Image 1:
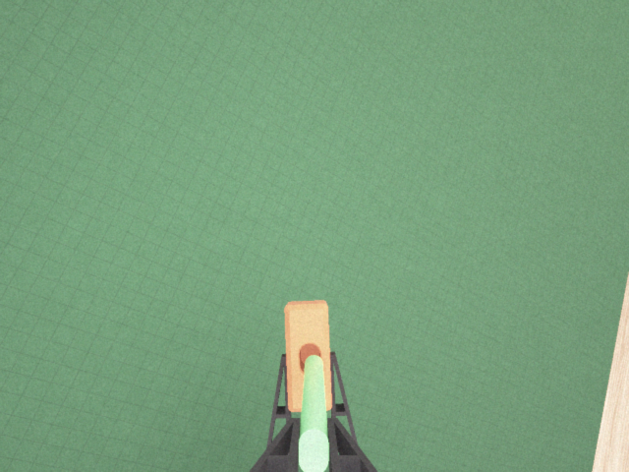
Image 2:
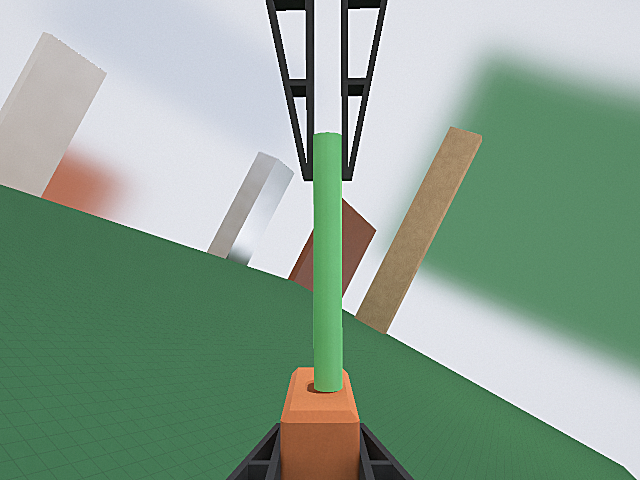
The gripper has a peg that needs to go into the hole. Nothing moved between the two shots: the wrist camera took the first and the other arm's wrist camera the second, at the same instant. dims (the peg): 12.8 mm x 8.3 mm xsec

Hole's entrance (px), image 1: [309, 359]
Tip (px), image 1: [313, 369]
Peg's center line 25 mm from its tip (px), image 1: [313, 389]
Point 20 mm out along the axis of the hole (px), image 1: [309, 371]
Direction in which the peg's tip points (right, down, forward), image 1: [0.00, 0.00, 1.00]
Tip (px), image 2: [328, 384]
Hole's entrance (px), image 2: [322, 385]
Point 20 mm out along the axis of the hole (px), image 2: [322, 319]
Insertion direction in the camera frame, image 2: [0.00, 1.00, -0.05]
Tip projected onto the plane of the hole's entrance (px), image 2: [328, 389]
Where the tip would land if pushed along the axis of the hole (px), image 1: [313, 368]
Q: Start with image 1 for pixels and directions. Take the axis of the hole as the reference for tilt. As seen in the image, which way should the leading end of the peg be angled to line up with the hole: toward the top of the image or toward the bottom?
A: bottom
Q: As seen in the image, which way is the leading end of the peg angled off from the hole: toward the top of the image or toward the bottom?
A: top
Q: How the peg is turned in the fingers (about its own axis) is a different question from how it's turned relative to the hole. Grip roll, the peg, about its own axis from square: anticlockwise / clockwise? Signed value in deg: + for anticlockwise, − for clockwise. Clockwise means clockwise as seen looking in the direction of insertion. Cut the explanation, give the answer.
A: 0
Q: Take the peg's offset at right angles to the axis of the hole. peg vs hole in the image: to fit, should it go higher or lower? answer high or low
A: high
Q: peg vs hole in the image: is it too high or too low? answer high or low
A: low
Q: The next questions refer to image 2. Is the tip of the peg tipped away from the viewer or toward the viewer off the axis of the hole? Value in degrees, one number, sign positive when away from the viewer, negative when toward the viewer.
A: 3
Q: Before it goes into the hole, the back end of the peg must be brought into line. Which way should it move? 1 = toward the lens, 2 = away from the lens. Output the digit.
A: 2
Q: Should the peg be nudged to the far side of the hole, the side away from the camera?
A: Yes
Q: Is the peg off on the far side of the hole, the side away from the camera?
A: No
